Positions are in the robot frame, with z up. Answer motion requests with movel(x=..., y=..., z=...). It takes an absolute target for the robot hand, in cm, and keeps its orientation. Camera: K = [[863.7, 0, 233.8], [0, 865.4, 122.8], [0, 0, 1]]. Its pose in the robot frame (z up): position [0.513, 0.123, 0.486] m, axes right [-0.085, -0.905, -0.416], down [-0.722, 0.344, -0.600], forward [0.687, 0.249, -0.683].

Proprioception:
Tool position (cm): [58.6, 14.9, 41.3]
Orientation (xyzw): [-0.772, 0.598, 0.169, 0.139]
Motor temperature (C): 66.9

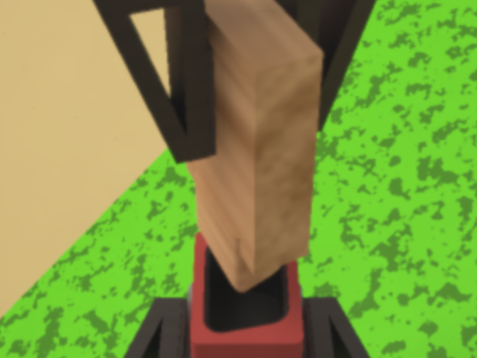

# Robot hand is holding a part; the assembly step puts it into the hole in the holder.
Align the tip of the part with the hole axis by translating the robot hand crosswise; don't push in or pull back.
movel(x=58.3, y=14.9, z=41.3)
